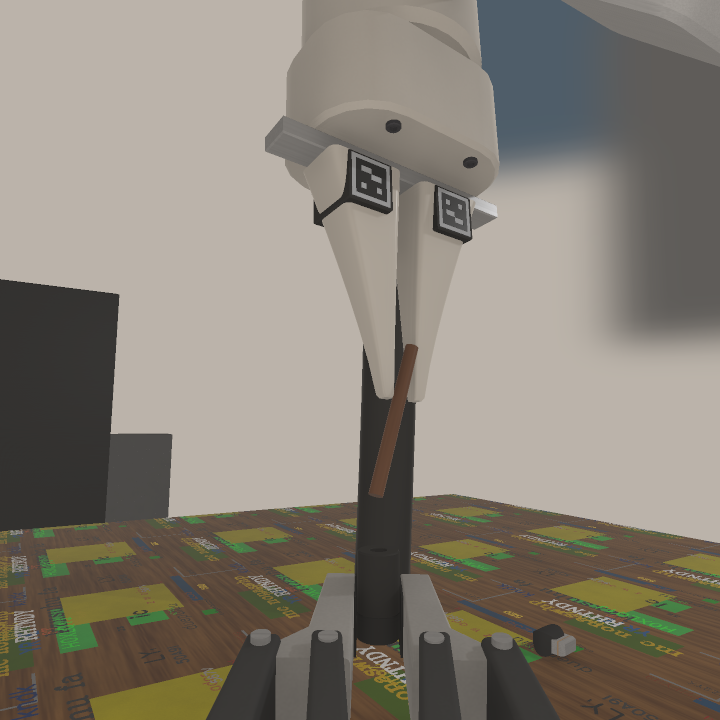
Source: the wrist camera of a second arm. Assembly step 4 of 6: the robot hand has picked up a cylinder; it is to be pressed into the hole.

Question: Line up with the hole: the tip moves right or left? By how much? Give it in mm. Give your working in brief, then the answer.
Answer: Tip at [375, 495], hole at [378, 549]
Gap along the axis ≈ 15.0 mm
Pushed straight in, it lands at [375, 548]
Its miss has a component of 3.1 px left
Scale that way ≈ 3.46 px/mm
Offset = 3.1 / 3.46 = 0.9 mm
=> Right, 0.9 mm

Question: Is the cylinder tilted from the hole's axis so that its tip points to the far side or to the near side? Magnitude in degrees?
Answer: Near side, 19 degrees
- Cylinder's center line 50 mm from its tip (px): [411, 347]
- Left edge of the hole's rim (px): [369, 549]
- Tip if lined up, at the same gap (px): [378, 496]
